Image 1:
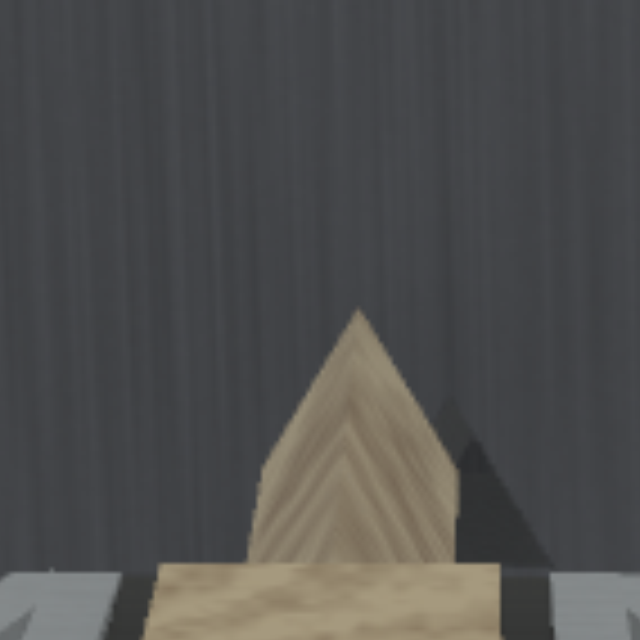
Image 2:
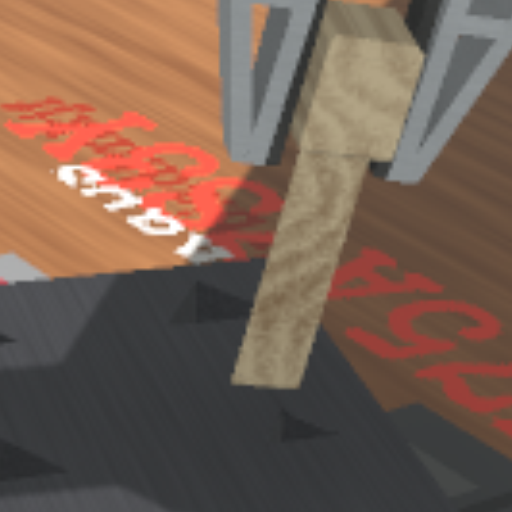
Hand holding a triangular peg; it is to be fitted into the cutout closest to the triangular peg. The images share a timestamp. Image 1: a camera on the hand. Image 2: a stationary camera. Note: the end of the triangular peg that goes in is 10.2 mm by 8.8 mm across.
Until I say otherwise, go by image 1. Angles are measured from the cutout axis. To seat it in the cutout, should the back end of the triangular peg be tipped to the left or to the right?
left
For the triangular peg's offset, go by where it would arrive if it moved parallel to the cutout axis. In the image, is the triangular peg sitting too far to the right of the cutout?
No
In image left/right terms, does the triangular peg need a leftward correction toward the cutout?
No
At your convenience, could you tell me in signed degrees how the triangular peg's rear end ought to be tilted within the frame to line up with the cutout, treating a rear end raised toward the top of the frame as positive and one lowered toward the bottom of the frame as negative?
+8°
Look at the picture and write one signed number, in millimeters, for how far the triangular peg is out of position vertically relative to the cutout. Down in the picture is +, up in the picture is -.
-6.2 mm
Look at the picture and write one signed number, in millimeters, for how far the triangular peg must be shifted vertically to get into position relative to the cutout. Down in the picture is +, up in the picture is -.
+6.2 mm
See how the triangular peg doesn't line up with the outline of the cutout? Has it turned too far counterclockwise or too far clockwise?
clockwise
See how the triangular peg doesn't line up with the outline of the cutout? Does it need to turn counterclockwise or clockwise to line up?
counterclockwise
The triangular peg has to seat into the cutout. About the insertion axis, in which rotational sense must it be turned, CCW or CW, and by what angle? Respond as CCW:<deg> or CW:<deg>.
CCW:3
